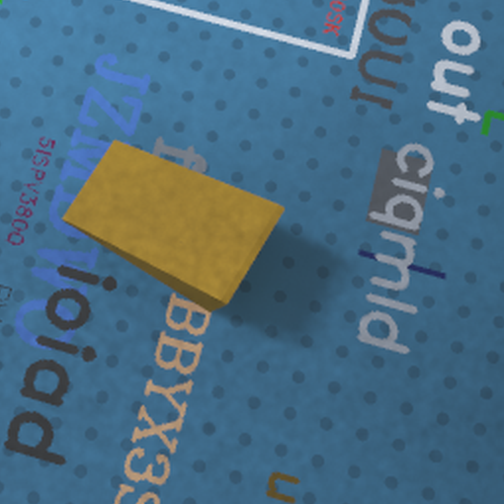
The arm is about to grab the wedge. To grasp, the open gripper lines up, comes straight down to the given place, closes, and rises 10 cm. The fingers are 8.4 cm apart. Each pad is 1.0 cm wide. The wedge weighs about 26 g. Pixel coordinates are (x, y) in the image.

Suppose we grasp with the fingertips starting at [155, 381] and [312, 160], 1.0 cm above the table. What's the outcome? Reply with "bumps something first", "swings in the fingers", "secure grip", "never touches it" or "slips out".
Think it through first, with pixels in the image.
Way in: clear.
The fingers overlap it by 2.0 cm from their tips.
Width at the pads: 3.0 cm
Once gripped, the pads press on it head-on.
Weight: about 26 g
Center of mass: [184, 231], 1.9 cm horizontally from the middle of where it's gripped
The pads can hold that.
Answer: secure grip
